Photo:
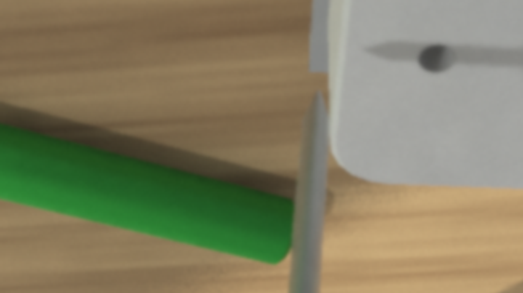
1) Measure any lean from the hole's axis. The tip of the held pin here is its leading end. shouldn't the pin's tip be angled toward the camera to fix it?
no
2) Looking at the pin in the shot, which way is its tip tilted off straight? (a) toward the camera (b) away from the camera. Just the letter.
a
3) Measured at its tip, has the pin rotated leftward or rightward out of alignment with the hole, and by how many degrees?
Rightward, 3°
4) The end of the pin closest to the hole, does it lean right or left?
It leans right.
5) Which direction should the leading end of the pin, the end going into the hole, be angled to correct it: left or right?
left
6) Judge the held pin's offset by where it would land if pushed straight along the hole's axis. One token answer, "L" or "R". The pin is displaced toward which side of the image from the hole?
L
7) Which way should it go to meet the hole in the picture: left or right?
Right
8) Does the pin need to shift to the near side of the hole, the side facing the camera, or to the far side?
far
